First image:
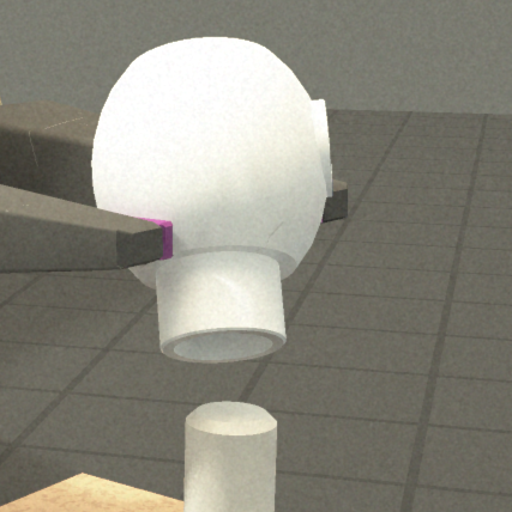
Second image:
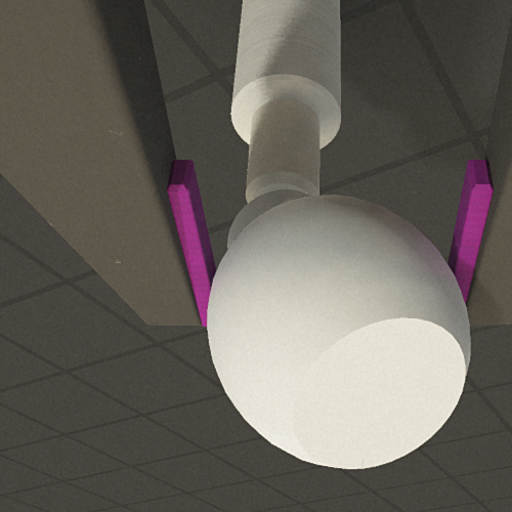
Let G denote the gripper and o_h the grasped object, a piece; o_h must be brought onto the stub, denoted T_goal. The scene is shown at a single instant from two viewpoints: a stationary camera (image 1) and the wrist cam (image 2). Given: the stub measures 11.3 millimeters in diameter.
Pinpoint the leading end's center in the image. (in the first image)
(223, 347)
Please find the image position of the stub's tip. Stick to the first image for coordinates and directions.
(231, 411)
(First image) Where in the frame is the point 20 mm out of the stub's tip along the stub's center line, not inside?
(235, 255)
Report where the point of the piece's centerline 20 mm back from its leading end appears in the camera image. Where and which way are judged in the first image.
(211, 197)
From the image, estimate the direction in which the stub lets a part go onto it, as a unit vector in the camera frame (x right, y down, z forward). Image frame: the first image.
[0.01, 0.98, 0.20]
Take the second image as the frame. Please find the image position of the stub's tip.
(282, 202)
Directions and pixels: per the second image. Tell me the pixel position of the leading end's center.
(279, 238)
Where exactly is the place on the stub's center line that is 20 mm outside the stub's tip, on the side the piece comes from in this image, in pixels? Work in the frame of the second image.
(276, 314)
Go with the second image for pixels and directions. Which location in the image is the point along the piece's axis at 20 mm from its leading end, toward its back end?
(325, 309)
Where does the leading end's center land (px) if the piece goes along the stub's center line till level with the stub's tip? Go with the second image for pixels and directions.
(281, 196)
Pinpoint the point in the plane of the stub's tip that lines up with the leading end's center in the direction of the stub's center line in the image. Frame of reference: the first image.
(221, 409)
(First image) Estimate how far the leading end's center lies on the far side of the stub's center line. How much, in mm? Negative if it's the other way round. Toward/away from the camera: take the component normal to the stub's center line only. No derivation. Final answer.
+1.0
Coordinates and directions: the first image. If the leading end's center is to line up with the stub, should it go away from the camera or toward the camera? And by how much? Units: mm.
toward, 1.0 mm
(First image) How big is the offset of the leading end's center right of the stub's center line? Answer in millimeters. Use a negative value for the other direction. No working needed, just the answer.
-1.2
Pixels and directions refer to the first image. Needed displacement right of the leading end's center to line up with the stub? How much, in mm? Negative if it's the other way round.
+1.2
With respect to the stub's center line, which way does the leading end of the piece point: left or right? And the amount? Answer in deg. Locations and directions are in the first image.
right, 6 degrees
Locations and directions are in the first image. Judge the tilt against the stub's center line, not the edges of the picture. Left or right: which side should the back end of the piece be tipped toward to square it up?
Right
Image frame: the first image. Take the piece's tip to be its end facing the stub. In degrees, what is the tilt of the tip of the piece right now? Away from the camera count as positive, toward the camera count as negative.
-30°
